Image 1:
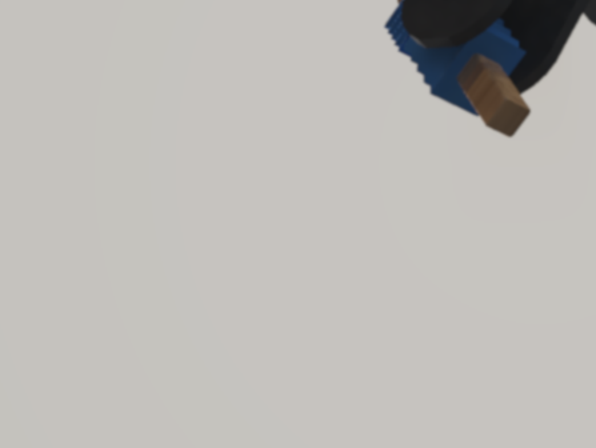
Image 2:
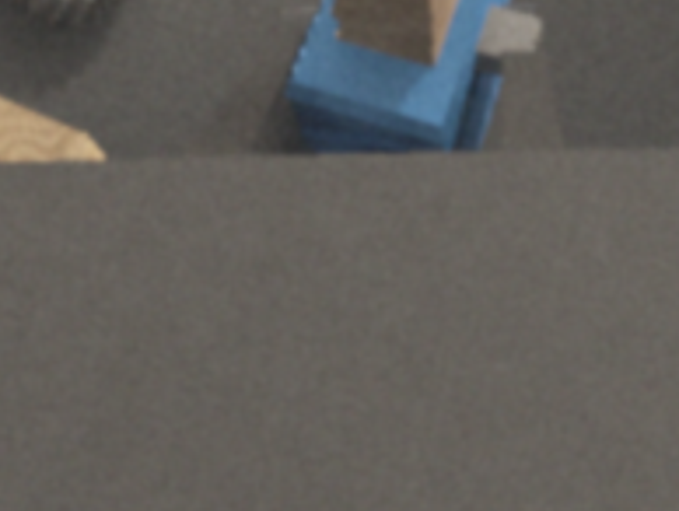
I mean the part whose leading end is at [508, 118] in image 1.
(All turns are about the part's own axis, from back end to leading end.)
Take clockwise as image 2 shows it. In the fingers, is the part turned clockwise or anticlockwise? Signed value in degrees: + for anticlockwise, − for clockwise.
-17.1

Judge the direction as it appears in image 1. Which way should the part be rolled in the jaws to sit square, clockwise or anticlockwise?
clockwise

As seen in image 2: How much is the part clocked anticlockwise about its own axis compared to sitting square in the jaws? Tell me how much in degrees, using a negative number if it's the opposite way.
-17.1

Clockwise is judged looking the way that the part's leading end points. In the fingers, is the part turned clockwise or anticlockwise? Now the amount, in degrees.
clockwise, 17.1°
